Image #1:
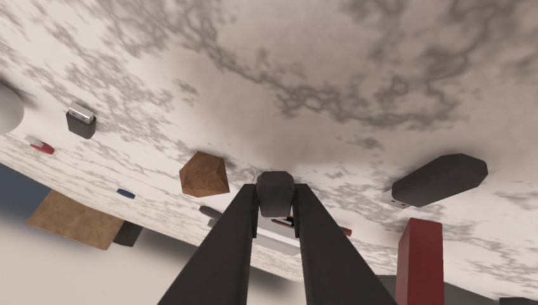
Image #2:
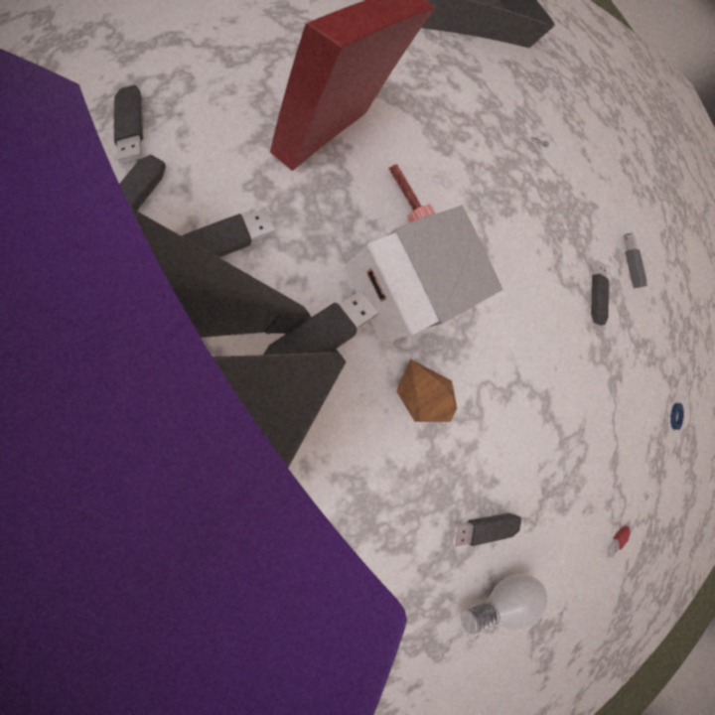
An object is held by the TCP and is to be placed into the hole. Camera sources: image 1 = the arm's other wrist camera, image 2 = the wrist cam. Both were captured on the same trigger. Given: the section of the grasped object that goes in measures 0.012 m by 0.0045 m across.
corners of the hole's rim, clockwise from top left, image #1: (274, 211), (295, 218), (293, 227), (272, 220)

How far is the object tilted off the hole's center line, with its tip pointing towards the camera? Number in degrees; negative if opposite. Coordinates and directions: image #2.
1
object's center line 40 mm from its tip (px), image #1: (275, 187)
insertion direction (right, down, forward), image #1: [-0.09, 0.46, 0.88]

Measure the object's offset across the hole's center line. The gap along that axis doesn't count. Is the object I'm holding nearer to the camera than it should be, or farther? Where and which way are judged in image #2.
It's nearer than it should be.

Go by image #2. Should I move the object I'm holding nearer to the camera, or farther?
I should move it farther.

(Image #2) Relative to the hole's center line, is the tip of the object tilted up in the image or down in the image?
up

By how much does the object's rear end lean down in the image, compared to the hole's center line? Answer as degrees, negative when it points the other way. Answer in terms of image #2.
7

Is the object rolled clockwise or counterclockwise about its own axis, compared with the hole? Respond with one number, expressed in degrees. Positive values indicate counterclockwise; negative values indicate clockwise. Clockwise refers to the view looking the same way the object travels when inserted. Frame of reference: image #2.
17
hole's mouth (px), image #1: (284, 219)

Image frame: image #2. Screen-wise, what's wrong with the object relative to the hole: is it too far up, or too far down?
It's too far down on the screen.

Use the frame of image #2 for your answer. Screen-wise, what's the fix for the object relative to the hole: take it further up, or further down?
Take it further up on the screen.
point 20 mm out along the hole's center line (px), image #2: (335, 304)
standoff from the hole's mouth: 7.0 mm
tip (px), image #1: (275, 215)
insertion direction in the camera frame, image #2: [0.83, -0.44, 0.34]
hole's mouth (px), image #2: (376, 285)
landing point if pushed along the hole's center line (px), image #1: (274, 218)
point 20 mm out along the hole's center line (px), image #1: (289, 211)
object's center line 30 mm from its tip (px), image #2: (308, 343)
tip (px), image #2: (369, 303)
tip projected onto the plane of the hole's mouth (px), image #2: (383, 296)

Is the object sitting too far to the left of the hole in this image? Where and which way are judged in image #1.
Yes

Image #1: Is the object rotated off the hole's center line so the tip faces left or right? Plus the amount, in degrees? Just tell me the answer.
right, 6°

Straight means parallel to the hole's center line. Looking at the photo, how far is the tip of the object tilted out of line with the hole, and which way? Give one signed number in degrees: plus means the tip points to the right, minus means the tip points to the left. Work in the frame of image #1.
6°
